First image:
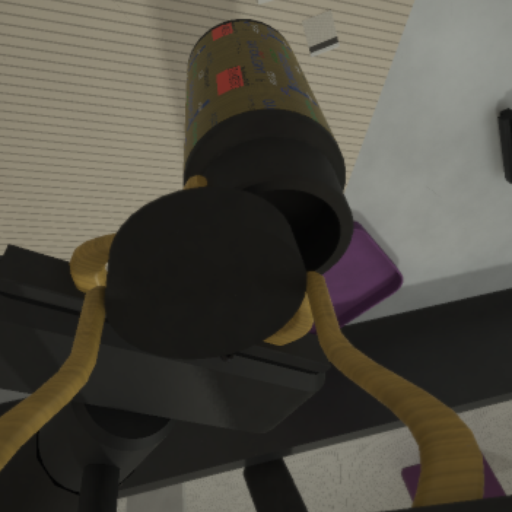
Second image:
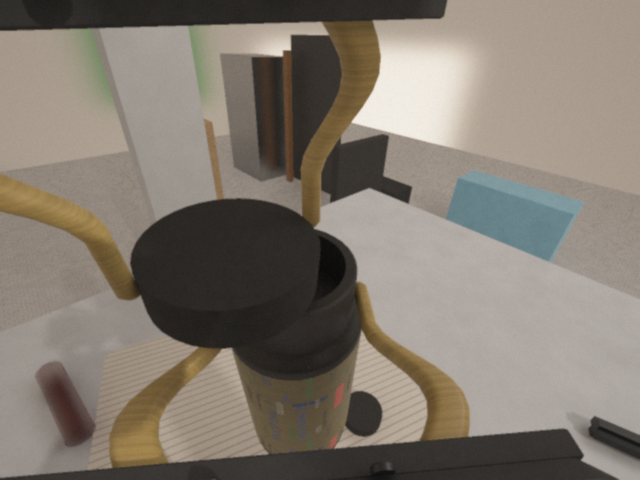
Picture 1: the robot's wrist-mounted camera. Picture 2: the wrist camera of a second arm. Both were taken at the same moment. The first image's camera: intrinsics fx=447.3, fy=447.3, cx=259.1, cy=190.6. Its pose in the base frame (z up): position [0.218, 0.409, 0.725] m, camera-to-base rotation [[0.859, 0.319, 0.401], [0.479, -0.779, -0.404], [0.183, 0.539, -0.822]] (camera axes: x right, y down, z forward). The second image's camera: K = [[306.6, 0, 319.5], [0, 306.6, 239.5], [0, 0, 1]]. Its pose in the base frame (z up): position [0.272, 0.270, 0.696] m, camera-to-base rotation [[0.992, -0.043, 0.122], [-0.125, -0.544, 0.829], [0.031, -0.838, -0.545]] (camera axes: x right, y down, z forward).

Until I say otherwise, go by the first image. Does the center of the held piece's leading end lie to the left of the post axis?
yes
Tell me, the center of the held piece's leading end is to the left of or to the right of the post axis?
left
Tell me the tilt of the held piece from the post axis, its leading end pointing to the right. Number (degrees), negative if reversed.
-4
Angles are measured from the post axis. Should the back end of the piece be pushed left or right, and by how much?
Left, 4°
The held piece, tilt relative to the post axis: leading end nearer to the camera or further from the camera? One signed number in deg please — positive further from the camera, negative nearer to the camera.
0
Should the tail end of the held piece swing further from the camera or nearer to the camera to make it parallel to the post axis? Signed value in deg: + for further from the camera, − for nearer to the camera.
0
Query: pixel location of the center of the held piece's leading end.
[204, 259]
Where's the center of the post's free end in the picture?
[277, 241]
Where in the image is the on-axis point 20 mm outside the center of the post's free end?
[289, 299]
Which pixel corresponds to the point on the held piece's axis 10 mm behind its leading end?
[208, 289]
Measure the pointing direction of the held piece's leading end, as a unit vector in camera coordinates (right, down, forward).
[-0.19, -0.60, 0.78]
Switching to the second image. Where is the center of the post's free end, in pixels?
[293, 263]
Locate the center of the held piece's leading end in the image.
[235, 278]
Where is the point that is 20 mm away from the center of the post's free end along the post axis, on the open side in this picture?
[290, 213]
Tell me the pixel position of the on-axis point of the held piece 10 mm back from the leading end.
[232, 251]
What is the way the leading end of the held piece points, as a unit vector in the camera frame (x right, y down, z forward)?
[-0.08, 0.80, 0.59]
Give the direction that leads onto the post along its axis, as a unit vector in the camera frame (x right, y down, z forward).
[-0.02, 0.78, 0.63]
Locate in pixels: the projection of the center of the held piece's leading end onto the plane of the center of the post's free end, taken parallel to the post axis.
[238, 289]
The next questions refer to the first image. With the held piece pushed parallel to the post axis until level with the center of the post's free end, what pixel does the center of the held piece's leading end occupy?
[204, 246]
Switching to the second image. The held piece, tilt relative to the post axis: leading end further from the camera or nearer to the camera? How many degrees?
2 degrees nearer
